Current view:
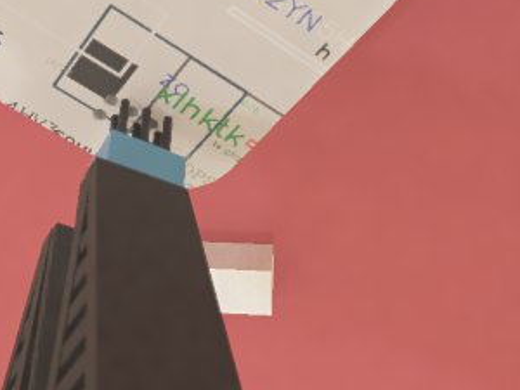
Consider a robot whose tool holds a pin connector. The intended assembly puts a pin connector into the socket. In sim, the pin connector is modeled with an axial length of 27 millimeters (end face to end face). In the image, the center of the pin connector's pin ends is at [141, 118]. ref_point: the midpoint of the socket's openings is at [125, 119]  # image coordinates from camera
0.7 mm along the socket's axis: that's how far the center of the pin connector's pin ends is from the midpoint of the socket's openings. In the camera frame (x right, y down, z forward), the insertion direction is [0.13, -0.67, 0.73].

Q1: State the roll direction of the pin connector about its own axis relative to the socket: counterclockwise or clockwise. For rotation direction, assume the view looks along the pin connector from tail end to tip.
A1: Counterclockwise
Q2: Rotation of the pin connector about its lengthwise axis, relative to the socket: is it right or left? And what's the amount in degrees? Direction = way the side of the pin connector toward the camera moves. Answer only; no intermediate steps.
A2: Left, 6.0°
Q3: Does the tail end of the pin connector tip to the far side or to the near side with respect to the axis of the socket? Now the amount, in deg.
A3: Far side, 1.3°
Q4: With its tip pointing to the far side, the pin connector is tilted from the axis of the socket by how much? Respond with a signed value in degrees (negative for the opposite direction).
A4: -1.3
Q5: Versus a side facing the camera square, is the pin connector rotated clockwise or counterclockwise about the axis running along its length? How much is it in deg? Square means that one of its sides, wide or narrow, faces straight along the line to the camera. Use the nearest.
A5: Clockwise, 20.3°
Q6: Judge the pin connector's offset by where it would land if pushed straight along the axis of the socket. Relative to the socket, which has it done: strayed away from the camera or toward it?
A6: toward
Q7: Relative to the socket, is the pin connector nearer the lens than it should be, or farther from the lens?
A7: Nearer
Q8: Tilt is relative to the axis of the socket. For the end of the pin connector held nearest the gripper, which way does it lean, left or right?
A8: right
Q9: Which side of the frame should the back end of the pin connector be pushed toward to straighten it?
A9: Left
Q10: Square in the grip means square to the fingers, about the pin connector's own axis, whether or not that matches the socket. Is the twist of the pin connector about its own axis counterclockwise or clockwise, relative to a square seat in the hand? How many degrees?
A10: Clockwise, 0.1°
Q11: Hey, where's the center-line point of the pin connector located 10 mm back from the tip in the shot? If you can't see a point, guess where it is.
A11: [137, 165]
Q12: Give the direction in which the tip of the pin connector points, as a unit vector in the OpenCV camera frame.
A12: [0.02, -0.72, 0.70]
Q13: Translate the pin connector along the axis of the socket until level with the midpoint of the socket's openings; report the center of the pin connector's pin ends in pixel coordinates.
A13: [142, 115]
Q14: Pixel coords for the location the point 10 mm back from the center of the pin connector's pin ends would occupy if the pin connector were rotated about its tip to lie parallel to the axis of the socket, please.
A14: [128, 161]
